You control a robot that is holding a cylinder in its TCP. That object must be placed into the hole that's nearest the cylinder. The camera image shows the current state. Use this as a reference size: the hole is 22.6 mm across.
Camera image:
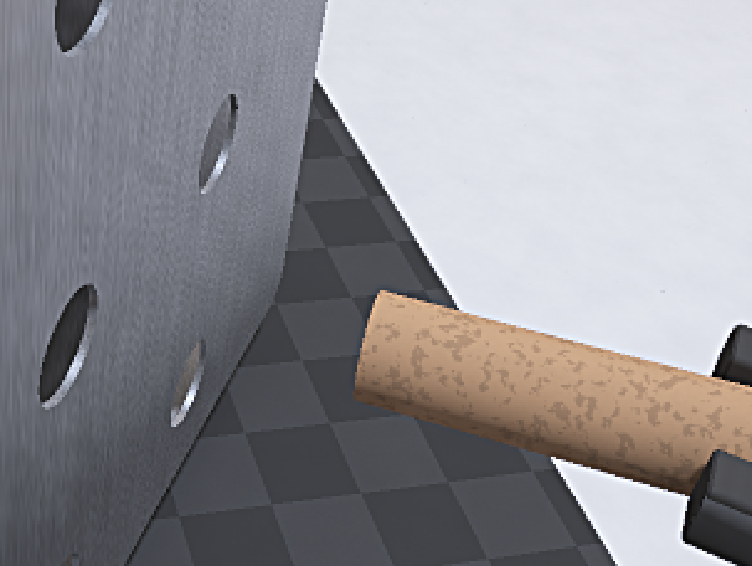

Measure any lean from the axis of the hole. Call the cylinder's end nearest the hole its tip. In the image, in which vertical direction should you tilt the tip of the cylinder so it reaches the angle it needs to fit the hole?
Up

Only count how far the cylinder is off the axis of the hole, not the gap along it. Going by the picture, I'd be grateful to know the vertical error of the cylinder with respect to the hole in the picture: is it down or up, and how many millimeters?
Up, 17.4 mm

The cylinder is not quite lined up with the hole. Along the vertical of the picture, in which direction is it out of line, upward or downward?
Upward

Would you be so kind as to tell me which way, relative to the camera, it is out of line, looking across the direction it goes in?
Away from the camera

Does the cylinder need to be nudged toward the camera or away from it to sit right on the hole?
Toward it

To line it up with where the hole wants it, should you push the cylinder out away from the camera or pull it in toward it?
Pull in
